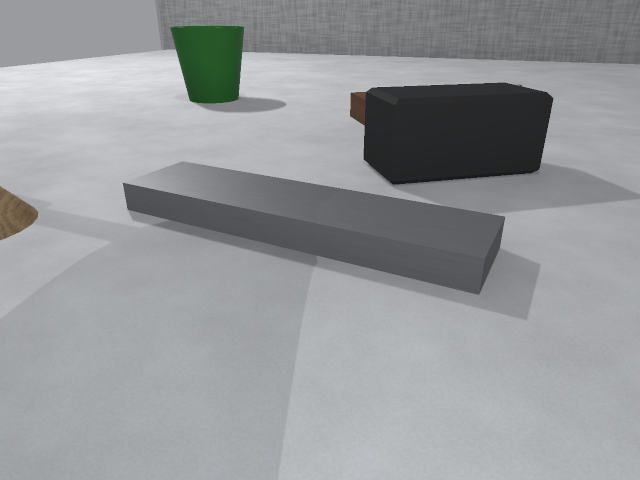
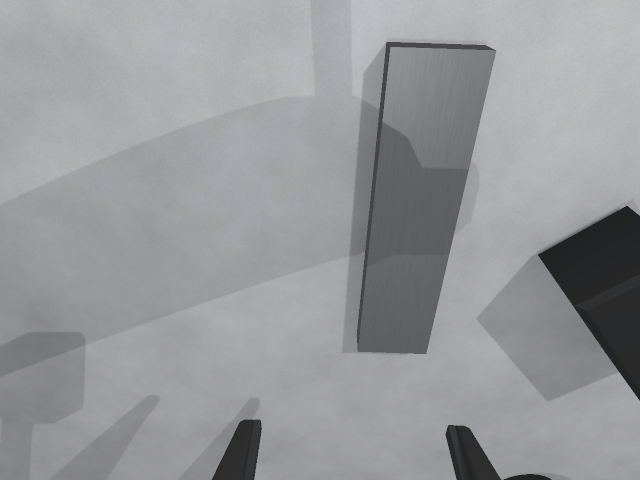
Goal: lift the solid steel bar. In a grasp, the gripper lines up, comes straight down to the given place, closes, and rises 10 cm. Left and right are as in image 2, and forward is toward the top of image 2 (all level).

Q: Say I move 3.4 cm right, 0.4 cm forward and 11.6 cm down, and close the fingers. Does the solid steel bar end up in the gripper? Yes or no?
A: Yes

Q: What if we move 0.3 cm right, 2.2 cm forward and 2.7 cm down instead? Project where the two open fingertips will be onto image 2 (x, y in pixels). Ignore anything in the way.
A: (278, 308) and (448, 312)

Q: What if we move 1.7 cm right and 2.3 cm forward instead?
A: (317, 373) and (523, 379)

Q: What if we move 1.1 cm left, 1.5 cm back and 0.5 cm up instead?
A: (228, 467) and (406, 472)
